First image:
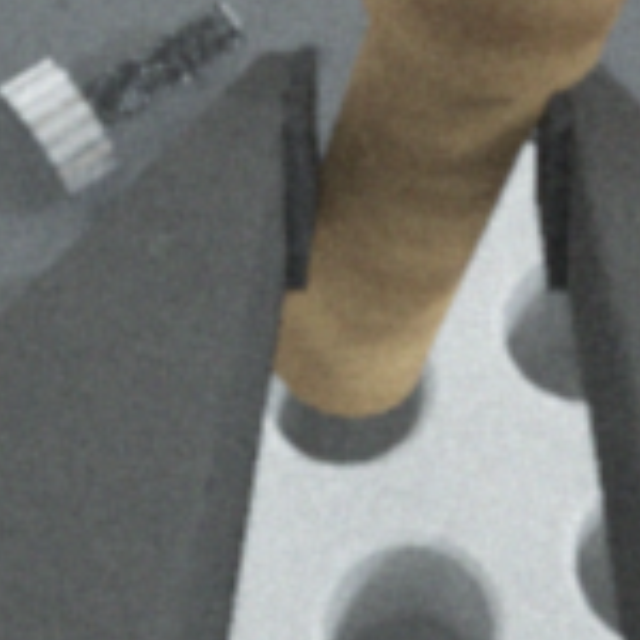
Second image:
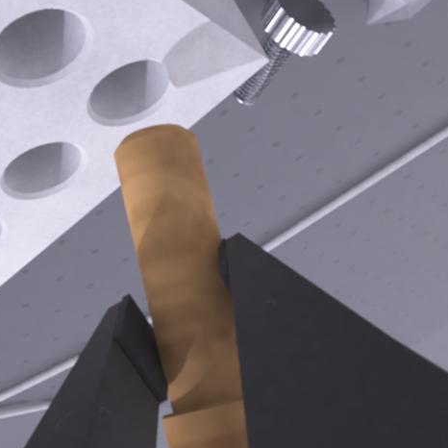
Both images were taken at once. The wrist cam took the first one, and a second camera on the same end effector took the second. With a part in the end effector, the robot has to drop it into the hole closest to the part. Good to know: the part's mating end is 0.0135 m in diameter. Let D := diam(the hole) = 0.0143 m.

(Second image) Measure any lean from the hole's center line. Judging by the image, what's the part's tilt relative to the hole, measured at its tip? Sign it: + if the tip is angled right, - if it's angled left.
12°

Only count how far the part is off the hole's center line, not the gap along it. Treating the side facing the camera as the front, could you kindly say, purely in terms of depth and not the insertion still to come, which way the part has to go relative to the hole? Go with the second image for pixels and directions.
Toward the back

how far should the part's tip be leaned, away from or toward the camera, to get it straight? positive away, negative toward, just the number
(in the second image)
+15°
